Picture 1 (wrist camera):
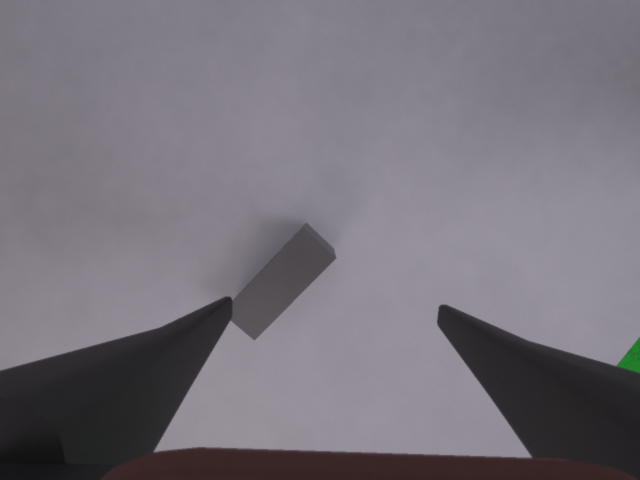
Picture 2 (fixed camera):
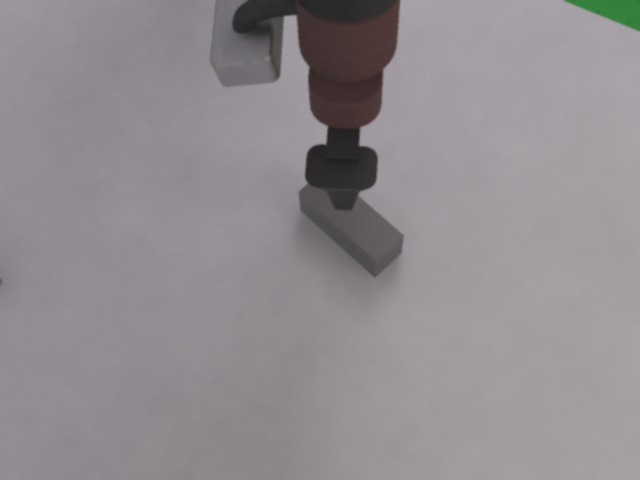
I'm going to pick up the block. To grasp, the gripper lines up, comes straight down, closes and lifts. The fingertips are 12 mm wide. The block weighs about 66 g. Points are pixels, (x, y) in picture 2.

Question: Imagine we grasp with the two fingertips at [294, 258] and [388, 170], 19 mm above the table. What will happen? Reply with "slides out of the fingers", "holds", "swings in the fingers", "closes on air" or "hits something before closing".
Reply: holds
